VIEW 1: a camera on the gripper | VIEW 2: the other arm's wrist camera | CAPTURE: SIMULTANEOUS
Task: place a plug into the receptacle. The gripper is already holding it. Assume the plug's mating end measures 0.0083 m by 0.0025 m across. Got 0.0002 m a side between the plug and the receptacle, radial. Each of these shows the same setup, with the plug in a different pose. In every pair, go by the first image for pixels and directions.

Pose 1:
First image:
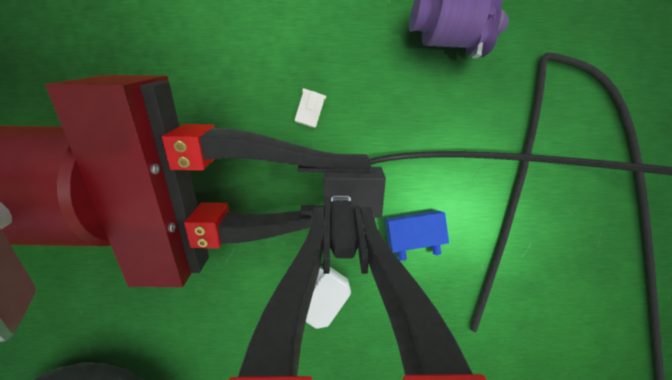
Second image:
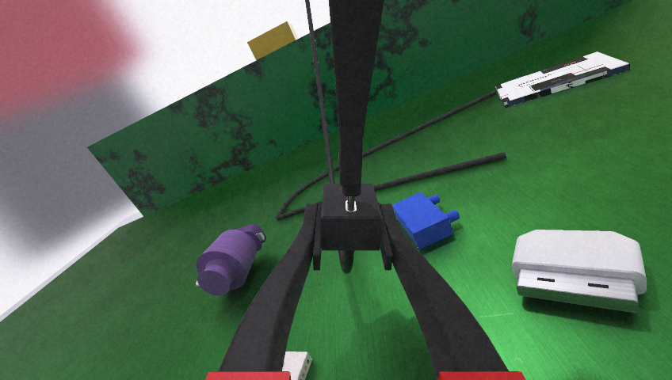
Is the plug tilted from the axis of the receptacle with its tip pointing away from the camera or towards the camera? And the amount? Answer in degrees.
0.0°
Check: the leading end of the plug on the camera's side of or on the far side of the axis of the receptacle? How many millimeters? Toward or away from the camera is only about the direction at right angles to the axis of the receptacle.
0 mm
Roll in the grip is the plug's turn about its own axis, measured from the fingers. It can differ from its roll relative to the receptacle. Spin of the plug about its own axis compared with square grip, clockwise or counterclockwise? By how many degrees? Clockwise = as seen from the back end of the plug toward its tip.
0.0°
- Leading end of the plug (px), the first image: (340, 199)
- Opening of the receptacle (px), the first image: (340, 199)
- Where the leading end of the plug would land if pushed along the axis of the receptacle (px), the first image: (340, 199)

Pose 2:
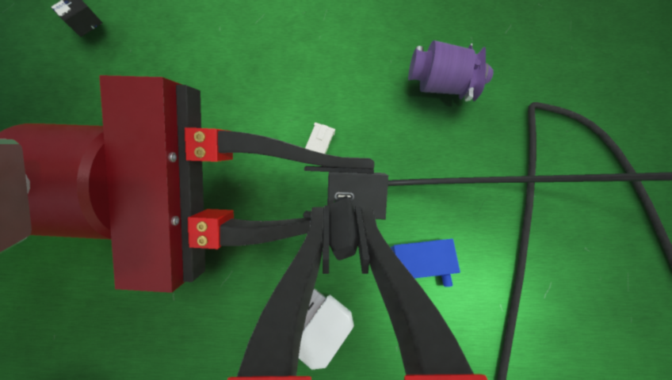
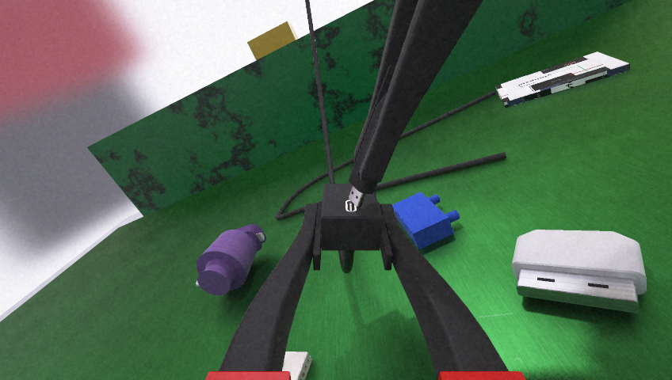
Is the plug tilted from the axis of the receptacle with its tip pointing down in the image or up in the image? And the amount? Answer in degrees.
Up, 18.7°
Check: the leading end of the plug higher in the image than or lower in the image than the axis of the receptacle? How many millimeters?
Lower, 1 mm
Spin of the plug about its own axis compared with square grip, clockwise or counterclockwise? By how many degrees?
Counterclockwise, 25.1°
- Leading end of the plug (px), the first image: (340, 199)
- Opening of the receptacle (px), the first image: (344, 196)
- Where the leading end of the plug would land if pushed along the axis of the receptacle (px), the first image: (341, 198)
